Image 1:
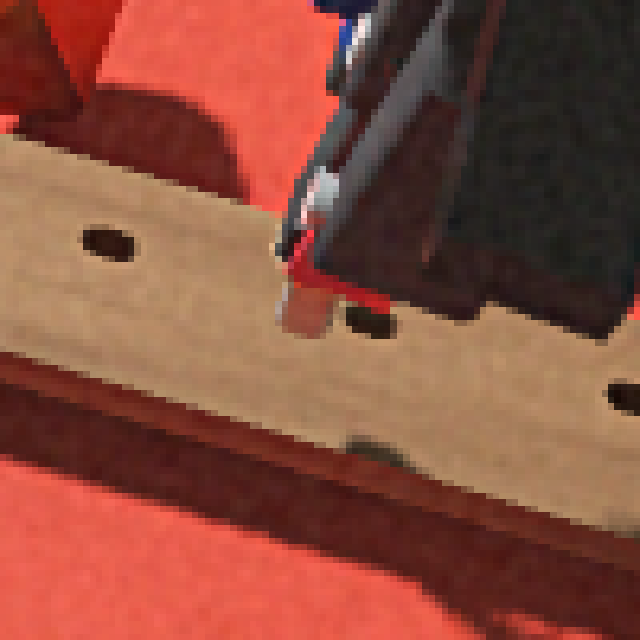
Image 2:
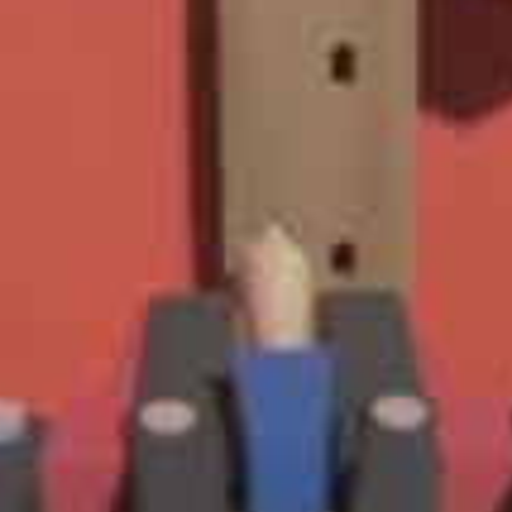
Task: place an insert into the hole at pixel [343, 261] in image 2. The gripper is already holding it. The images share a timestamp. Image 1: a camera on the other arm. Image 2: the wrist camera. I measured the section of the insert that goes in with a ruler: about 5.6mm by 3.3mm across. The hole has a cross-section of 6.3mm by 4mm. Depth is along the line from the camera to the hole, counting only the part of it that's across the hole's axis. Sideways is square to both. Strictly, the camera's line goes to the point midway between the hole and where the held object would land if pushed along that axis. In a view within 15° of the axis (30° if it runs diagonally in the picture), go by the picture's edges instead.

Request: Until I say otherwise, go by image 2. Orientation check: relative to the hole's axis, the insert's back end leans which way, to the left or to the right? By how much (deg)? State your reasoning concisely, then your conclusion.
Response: Tip at [271, 244]
50 mm back along its center line: [280, 403]
If it were straight, that would be at [342, 399]
The difference has a component of 55.4 px to the left
At about 10.45 px/mm, that's 55.4 / 10.45 = 5.3 mm
Its back end leans asin(5.3 / 50) = 6° that way, so its tip points to the right
=> 6° left

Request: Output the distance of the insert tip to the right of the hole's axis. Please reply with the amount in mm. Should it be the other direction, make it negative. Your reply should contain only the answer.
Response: -7.7

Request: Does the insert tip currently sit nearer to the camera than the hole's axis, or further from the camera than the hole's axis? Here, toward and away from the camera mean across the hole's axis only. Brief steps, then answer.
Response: Image 2: tip at [271, 244], hole at [343, 261]
Image 1: tip at [302, 322], hole at [370, 321]
Let g be the gap along the axis, d the offset away from image 2's camera, and s the offset to the right in image 2
s ≈ -7.7 mm
In image 2 it looks -6.9 mm out along the axis: 0.37 g + 0.93 d + 0.05 s = -6.9
In image 1 it looks -2.4 mm out along the axis: 0.61 g + 0.41 d + 0.68 s = -2.4
Solving: g = 12.8 mm, d = -12.1 mm
=> nearer
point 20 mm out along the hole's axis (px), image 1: [413, 205]
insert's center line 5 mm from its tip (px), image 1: [311, 297]
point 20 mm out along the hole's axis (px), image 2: [372, 308]
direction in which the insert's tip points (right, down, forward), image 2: [-0.04, -0.19, 0.98]
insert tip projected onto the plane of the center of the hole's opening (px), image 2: [259, 217]
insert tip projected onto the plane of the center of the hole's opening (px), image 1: [279, 391]
